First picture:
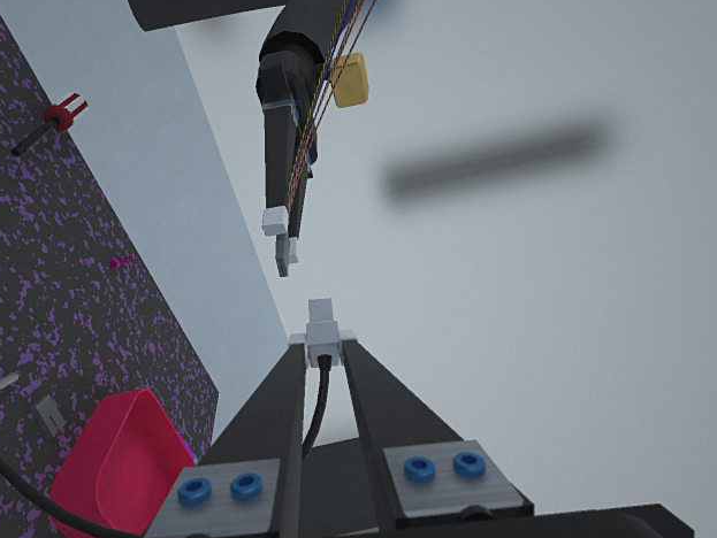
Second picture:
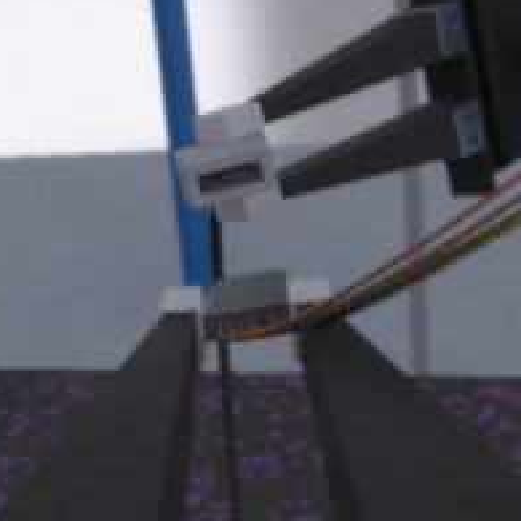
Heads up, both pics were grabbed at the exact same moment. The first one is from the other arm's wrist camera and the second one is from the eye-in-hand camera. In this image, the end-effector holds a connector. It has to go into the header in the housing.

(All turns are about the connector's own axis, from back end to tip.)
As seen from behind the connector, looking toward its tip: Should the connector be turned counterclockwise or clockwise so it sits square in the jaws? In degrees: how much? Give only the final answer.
Clockwise, 8 degrees
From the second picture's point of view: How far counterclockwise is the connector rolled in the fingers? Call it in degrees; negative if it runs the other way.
8
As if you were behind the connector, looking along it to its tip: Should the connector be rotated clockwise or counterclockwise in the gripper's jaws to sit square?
Clockwise
